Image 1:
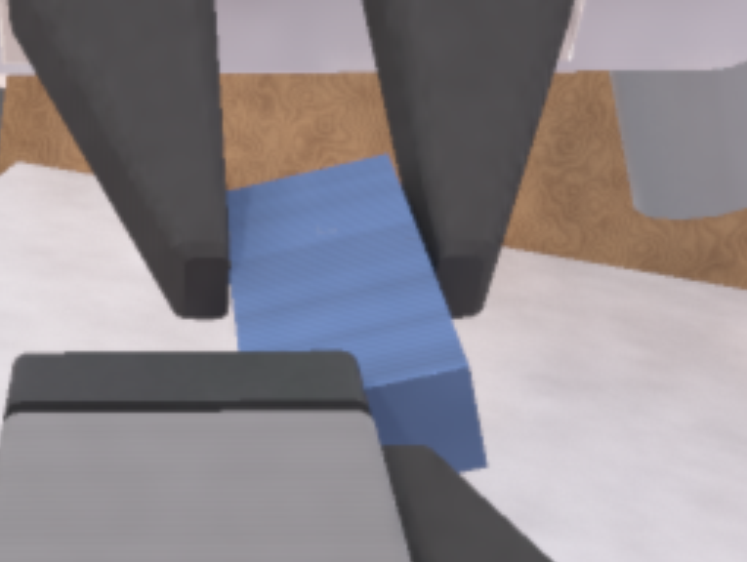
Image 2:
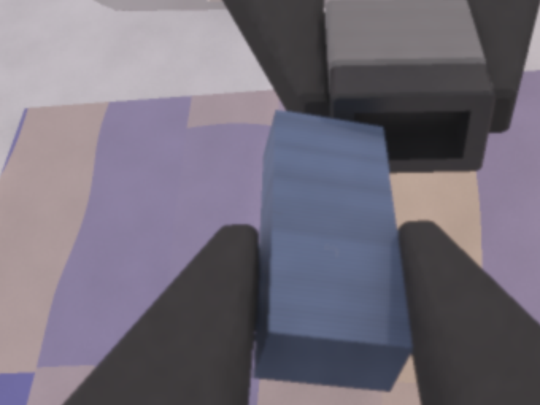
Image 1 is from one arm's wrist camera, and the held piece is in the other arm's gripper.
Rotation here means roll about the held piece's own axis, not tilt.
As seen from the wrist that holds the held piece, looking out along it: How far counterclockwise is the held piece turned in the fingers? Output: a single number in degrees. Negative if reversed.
-14
